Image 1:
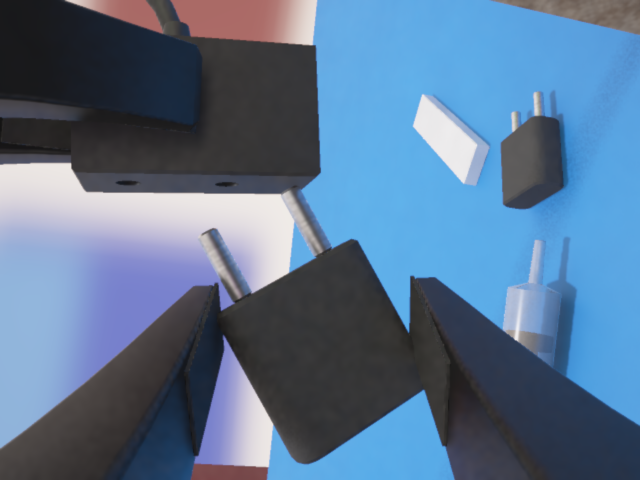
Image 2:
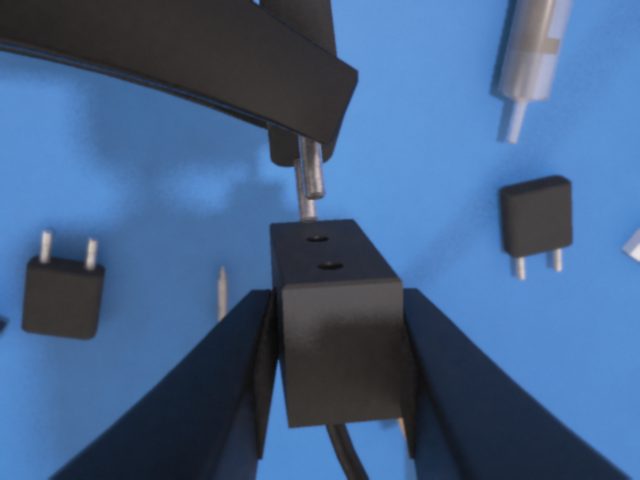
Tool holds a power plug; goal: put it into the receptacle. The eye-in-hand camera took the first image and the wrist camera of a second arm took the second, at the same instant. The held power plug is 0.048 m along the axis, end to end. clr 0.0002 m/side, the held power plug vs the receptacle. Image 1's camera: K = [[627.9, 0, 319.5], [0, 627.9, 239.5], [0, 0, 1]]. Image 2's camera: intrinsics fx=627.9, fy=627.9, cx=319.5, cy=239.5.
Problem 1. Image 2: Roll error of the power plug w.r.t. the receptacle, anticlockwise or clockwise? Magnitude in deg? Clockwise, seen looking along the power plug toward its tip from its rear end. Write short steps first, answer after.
Across its tip, its midline runs from [302, 211] to [321, 209]
Matched to the receptacle, that would run from [302, 211] to [321, 209]
So it's rolled about 0°
Final answer: 0°

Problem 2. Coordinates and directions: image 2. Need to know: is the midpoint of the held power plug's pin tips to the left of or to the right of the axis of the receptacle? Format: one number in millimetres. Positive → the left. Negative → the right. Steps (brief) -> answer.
Tip at [311, 210], receptacle at [323, 251]
Gap along the axis ≈ 5.3 mm
Pushed straight in, it lands at [312, 234]
Its miss has a component of 10.4 px to the left
Scale that way ≈ 4.87 px/mm
Offset = 10.4 / 4.87 = 2.1 mm
Final answer: 2.1

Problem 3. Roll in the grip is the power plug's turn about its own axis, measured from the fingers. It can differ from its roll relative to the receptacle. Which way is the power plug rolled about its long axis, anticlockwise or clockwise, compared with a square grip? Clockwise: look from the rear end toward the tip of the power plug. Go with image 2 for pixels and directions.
clockwise

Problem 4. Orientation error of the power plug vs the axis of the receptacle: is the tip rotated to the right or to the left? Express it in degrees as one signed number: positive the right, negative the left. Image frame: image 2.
4

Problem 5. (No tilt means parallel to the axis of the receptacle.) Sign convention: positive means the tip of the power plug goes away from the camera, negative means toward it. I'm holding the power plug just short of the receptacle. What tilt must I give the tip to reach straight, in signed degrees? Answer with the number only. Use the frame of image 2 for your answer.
27

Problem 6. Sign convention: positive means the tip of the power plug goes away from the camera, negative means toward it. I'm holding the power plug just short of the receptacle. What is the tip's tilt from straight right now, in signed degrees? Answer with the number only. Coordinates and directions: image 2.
-27

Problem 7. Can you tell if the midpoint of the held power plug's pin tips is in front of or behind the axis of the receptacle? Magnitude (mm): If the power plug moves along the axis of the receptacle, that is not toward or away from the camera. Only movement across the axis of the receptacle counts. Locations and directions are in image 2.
13.5 mm behind

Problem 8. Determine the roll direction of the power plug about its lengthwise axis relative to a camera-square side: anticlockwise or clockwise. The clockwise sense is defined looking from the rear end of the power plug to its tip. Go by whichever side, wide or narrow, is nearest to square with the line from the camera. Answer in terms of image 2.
anticlockwise
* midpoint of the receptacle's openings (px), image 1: [178, 183]
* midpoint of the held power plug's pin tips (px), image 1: [248, 210]
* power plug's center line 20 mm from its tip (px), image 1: [296, 296]
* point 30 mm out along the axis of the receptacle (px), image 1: [180, 337]
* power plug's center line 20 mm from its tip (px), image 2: [302, 122]
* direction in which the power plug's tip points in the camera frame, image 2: [0.10, 0.97, -0.21]
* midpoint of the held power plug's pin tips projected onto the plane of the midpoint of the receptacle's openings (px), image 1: [247, 184]
